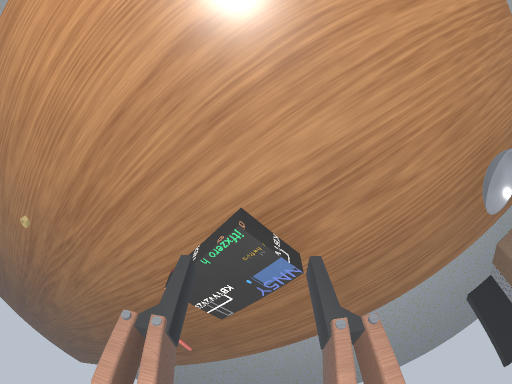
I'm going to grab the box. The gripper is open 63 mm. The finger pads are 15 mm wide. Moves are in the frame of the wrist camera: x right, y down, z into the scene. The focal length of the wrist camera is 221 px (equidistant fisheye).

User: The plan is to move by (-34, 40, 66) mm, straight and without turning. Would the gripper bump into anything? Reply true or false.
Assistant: false
